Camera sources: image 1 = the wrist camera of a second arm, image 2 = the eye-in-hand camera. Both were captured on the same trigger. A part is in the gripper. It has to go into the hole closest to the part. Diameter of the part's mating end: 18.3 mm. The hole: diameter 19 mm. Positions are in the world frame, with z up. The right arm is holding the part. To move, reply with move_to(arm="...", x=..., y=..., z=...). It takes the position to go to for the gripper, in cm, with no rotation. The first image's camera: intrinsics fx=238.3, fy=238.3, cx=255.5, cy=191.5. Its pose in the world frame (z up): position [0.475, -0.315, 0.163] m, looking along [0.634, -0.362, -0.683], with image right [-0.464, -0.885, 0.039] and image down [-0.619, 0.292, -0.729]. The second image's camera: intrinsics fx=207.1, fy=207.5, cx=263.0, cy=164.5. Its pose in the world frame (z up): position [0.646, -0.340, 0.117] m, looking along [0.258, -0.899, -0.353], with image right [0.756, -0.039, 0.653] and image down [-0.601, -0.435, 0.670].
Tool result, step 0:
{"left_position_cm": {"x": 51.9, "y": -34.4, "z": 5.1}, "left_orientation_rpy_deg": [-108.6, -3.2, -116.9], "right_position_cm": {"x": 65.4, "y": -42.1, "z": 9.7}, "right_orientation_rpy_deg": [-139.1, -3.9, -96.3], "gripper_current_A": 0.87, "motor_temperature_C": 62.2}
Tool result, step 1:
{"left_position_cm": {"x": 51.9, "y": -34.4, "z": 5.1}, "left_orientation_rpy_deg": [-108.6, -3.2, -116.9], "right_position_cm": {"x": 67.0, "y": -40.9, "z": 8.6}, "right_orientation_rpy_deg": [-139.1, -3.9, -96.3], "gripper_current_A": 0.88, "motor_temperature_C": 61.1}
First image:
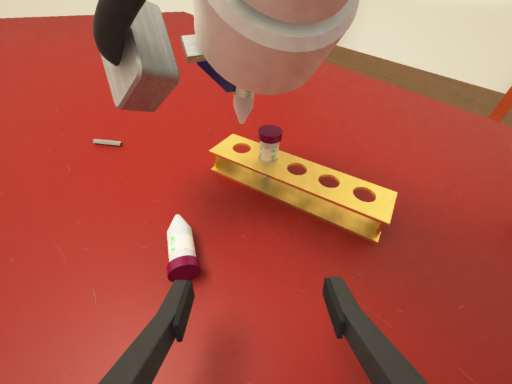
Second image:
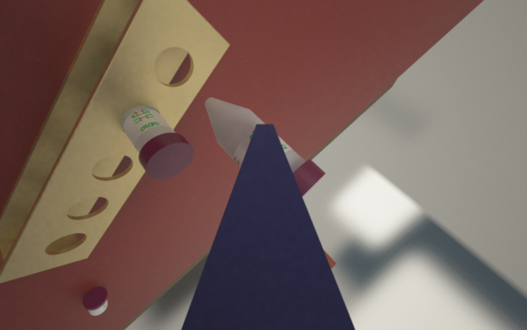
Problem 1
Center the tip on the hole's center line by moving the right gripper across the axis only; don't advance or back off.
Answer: move_to(arm="right", x=67.0, y=-40.9, z=8.6)
